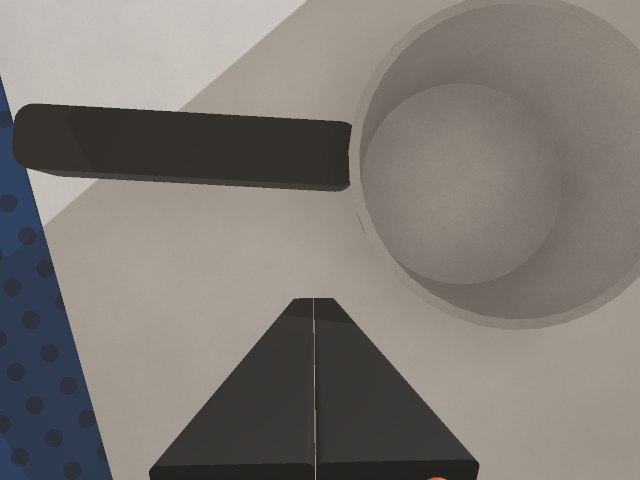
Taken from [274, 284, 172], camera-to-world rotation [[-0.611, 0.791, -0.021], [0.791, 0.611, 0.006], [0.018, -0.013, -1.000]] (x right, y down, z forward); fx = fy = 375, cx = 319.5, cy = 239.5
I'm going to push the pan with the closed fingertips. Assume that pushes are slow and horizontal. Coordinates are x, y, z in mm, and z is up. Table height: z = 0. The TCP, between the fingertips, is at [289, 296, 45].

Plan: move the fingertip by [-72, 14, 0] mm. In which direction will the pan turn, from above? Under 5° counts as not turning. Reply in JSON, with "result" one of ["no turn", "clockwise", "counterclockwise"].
{"result": "no turn"}

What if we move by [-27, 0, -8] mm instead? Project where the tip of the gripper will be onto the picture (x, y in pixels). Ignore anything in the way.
[359, 240]

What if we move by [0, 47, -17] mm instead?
[409, 369]

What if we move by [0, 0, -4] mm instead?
[313, 300]
